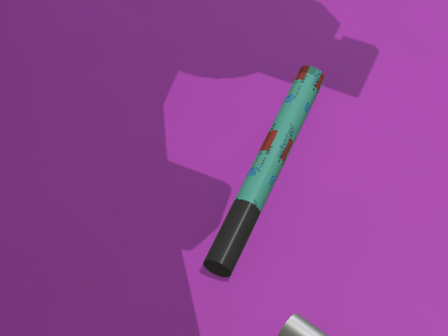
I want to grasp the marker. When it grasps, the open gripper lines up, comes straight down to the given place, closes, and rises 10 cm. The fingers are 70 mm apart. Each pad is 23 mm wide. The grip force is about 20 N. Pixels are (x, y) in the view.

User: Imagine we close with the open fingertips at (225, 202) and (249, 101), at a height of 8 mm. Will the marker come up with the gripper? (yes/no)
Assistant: no
